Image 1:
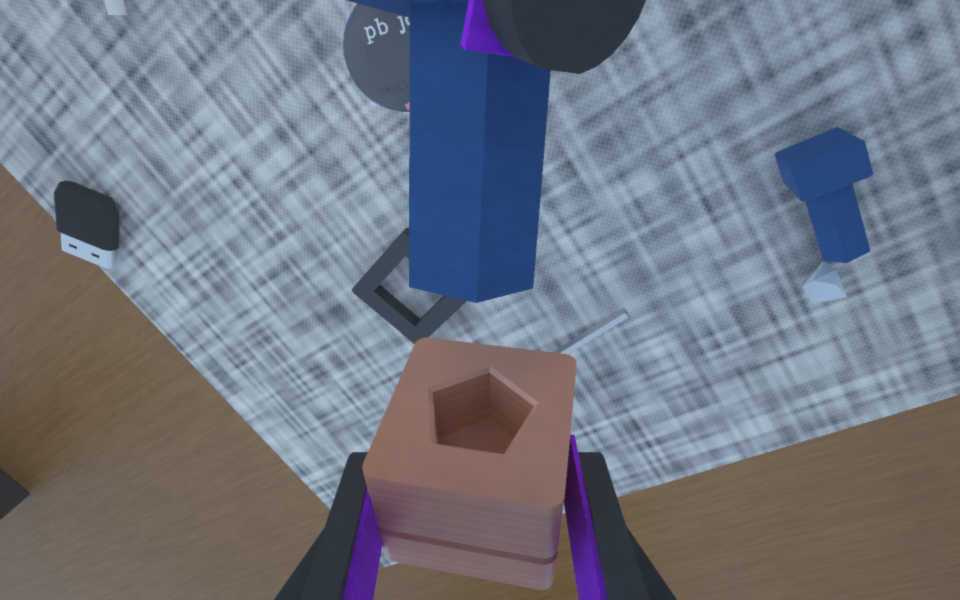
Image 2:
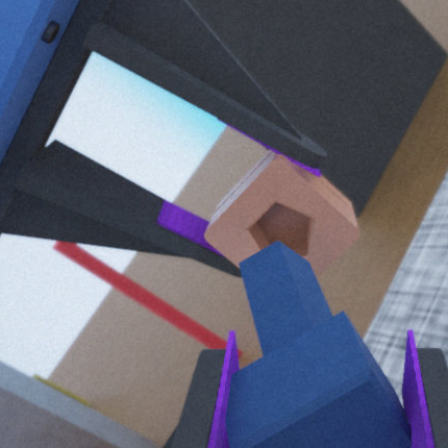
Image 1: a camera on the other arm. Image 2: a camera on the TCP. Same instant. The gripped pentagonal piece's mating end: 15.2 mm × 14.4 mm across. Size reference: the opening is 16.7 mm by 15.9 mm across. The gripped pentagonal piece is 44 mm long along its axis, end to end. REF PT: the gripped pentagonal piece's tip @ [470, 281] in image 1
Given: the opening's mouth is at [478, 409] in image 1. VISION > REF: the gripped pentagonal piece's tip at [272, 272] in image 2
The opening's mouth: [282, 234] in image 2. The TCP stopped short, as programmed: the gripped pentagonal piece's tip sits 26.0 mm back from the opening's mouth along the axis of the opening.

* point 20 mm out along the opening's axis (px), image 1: [475, 310]
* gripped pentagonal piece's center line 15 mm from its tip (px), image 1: [475, 158]
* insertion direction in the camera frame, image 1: [0.02, 0.79, 0.62]
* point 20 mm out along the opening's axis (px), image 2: [279, 266]
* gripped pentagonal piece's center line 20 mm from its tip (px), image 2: [295, 337]
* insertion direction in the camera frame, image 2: [-0.04, -0.28, 0.96]
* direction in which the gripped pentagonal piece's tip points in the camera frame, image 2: [-0.28, -0.49, 0.83]
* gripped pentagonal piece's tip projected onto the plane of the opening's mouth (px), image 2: [277, 230]
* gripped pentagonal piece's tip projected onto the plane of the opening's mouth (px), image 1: [476, 417]
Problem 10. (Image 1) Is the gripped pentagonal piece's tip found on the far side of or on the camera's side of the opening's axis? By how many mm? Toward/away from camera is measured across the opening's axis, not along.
1.6 mm to the camera's side
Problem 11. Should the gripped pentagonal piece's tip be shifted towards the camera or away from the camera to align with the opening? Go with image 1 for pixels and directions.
away
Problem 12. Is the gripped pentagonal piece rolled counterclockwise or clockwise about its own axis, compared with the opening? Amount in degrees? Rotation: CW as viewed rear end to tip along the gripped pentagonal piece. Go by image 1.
19° clockwise
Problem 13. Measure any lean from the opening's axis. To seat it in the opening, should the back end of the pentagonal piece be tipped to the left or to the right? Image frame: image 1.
left
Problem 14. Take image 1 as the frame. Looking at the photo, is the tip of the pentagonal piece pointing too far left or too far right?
It's pointing too far left.
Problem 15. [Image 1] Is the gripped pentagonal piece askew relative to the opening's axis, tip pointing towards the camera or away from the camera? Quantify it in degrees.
19° towards
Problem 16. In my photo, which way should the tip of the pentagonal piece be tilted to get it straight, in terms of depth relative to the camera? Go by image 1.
Away from the camera
